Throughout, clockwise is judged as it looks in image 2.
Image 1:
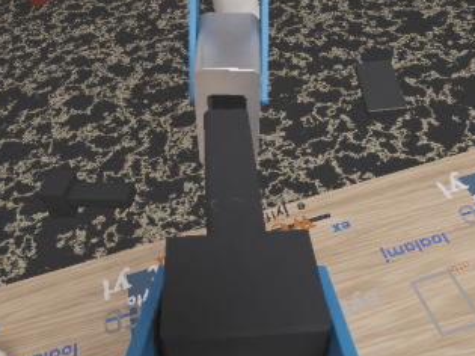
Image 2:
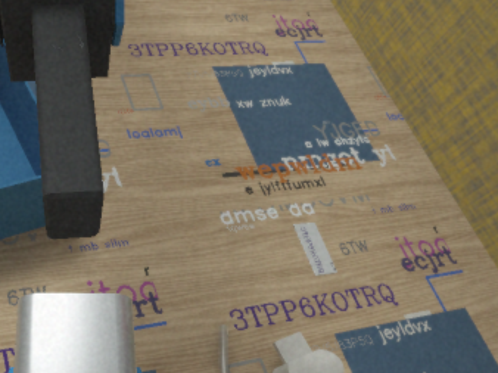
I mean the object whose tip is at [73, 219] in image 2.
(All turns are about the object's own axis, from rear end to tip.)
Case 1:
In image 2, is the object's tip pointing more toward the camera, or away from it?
toward

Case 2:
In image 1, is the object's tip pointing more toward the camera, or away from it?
away
